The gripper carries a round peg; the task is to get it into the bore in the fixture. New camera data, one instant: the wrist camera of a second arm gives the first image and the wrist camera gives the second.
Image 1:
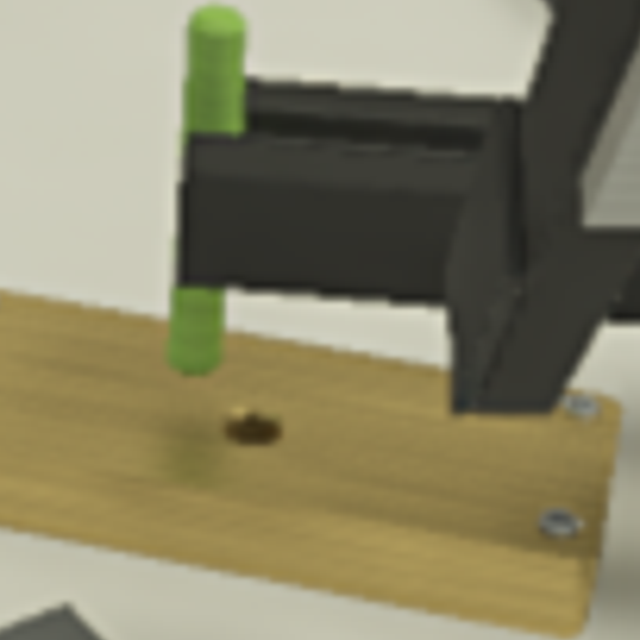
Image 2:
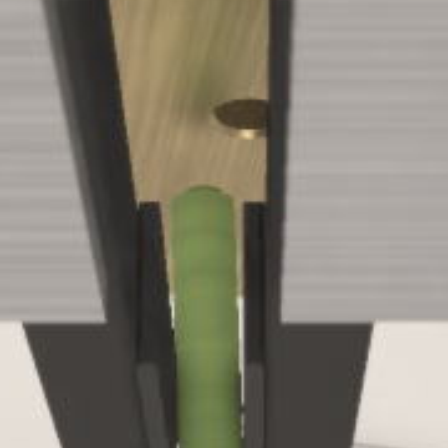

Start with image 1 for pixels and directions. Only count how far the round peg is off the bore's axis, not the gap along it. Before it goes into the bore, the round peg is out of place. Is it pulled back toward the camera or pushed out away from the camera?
Pushed out

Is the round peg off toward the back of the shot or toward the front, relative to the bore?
Toward the back

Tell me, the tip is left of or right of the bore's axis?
Left

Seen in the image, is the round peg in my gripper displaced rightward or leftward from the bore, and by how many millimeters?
Leftward, 8.0 mm

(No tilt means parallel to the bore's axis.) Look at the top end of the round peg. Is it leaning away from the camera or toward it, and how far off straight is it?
Toward the camera, 2 degrees

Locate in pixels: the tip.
(193, 366)

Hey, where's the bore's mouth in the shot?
(253, 427)

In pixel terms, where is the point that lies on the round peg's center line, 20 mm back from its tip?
(203, 229)

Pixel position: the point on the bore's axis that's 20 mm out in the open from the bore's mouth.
(263, 289)

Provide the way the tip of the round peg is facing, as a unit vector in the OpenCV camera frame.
[-0.07, 0.82, 0.57]

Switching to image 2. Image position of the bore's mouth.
(249, 119)

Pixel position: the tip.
(202, 195)

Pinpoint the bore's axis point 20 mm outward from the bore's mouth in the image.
(251, 291)

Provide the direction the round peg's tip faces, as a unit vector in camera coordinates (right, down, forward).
[-0.04, -0.95, 0.30]

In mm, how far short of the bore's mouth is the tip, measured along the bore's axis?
4.9 mm

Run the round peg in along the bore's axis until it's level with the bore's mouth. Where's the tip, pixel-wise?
(202, 155)

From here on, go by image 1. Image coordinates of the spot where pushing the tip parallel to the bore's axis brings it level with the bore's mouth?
(192, 398)

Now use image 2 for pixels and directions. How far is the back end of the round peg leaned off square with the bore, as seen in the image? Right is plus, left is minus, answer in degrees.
2°

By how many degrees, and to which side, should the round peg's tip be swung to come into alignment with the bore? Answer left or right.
2 degrees, right
